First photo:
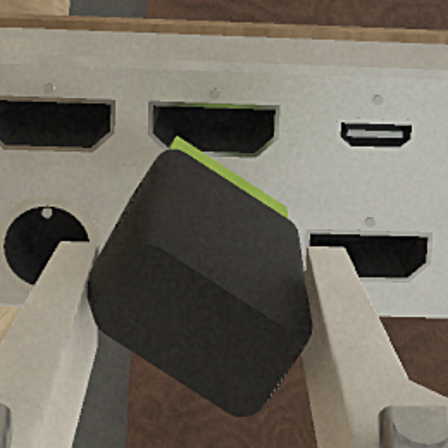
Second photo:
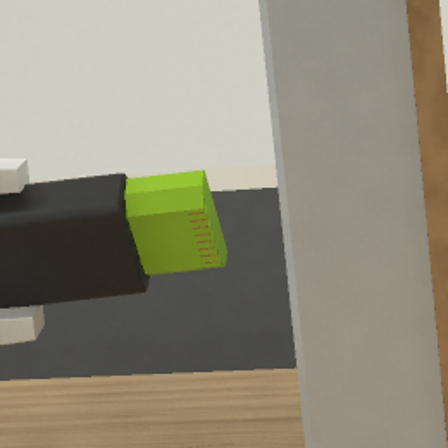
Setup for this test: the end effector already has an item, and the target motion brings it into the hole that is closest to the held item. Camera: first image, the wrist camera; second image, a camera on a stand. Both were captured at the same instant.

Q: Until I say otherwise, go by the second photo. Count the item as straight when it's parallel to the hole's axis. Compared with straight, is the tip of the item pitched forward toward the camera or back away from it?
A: The tip is pitched forward toward the camera.
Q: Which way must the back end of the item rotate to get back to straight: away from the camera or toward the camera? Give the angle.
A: Toward the camera, 6°
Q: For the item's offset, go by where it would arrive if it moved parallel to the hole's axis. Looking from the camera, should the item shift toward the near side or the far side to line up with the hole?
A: Far side
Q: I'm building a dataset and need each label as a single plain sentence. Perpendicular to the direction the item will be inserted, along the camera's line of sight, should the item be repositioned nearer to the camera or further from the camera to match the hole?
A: It should be repositioned further from the camera.
